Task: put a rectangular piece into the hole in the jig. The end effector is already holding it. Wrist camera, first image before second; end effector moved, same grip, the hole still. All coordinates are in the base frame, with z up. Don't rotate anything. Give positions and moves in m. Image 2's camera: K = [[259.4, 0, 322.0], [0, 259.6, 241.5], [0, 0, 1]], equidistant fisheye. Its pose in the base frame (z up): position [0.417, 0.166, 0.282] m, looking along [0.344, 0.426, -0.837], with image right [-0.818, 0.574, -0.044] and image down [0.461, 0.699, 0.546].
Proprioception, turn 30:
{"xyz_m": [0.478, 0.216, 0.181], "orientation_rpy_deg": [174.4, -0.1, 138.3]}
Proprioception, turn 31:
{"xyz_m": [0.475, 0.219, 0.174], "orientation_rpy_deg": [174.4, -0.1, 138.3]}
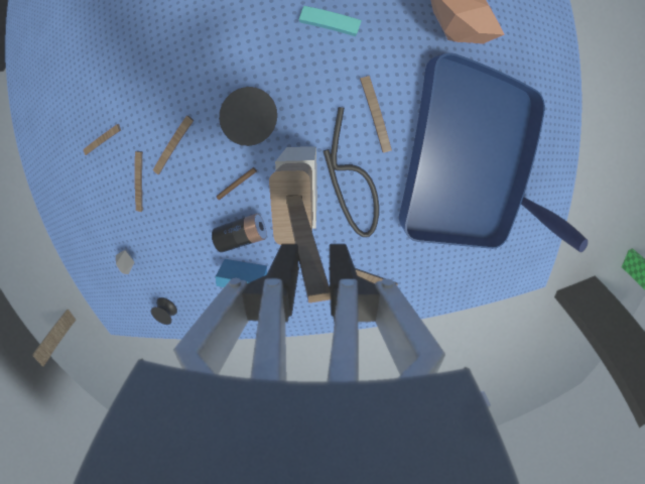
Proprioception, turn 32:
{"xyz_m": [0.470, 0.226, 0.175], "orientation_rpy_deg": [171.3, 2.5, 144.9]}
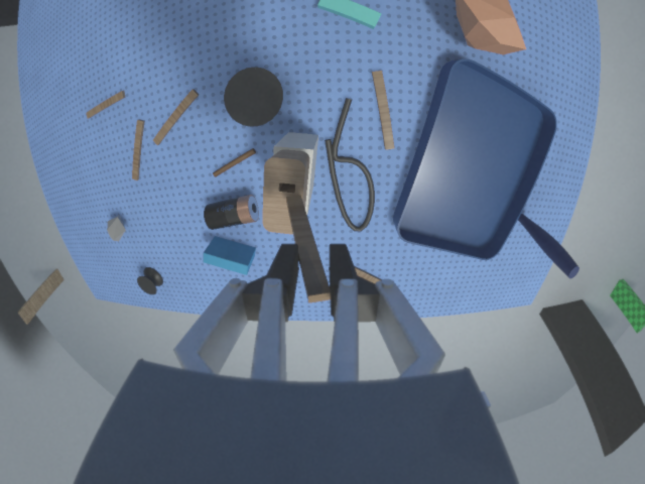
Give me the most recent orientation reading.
[171.3, 2.5, 144.9]
